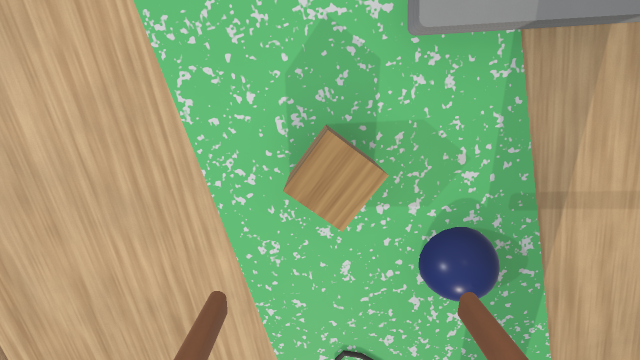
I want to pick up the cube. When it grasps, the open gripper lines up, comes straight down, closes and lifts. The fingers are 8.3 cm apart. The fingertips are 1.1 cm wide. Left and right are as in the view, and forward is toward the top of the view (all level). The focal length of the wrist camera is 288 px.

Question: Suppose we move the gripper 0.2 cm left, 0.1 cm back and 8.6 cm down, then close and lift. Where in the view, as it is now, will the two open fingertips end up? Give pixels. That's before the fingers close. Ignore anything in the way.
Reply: (264, 216) and (393, 217)

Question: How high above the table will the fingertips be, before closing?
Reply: 2.2 cm

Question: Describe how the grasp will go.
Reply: It slips out as the fingers close.

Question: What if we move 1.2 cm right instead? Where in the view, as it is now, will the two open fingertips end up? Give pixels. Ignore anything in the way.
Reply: (259, 304) and (490, 305)

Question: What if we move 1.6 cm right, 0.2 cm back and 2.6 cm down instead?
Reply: (281, 268) and (466, 269)
